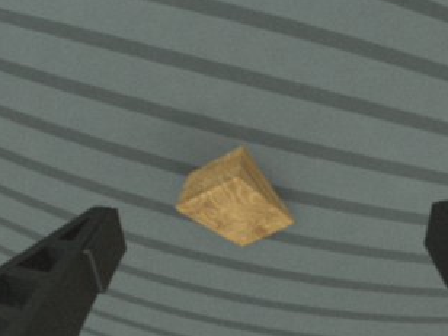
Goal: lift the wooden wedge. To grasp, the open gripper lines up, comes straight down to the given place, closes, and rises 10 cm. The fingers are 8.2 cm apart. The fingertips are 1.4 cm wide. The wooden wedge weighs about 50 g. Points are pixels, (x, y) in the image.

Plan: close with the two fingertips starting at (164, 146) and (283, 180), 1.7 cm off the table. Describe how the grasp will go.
It slips out as the fingers close.
